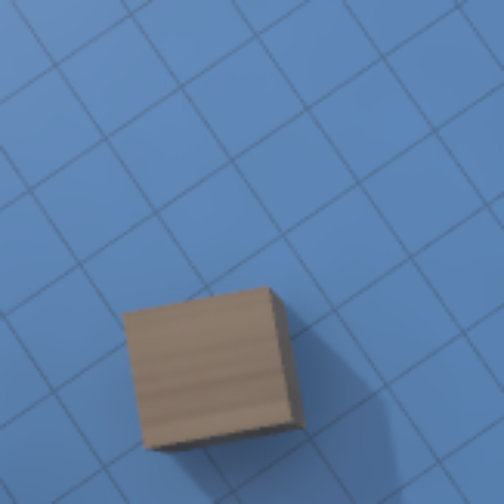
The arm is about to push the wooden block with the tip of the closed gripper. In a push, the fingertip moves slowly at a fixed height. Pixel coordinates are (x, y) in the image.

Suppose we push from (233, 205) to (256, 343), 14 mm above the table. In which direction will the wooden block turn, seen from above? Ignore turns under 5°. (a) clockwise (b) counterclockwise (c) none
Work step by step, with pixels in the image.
In the image, it goes mostly down.
The center of mass is at (217, 372). Projected to the push's height, it's at (213, 370).
The push's line passes right of the center of mass.
Pushing down, right of the center of mass, turns it clockwise.
Answer: a
